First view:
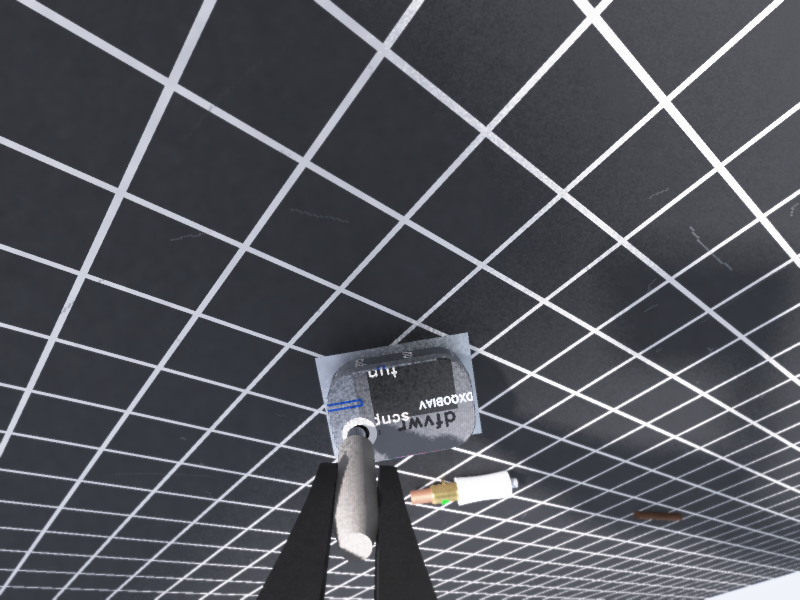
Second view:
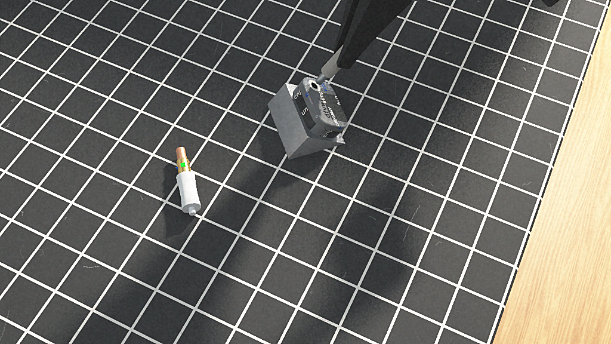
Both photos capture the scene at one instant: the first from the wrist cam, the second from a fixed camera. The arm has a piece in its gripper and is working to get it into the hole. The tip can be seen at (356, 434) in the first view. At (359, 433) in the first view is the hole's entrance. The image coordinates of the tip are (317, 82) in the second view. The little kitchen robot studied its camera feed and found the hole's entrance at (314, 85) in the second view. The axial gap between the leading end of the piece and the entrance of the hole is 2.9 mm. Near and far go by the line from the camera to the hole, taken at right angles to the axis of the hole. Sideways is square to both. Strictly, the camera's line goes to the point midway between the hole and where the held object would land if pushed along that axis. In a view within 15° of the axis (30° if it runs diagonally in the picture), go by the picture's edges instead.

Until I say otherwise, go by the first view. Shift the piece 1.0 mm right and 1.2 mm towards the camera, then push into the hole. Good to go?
No. That move goes the wrong way. Tilt the piece's rear end 2 degrees left, pivoting on its tip. Move the piece 1.0 mm right and 1.2 mm away from the camera. Then push it straight in.

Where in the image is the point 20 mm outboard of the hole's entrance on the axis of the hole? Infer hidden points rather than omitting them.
(357, 466)

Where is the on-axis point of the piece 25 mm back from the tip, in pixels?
(356, 478)

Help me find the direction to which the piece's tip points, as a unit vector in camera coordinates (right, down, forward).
[-0.09, -0.17, 0.98]

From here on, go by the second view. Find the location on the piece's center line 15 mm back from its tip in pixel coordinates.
(330, 69)

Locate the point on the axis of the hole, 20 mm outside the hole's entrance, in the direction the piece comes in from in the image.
(330, 67)

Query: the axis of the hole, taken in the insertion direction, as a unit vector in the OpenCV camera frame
[-0.57, 0.58, 0.58]

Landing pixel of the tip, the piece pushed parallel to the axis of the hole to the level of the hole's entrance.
(315, 85)

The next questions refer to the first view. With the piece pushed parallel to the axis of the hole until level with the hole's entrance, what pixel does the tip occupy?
(356, 430)

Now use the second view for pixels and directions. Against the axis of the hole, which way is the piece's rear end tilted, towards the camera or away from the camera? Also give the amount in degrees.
2 degrees towards

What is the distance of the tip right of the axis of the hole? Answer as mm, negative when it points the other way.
0.5
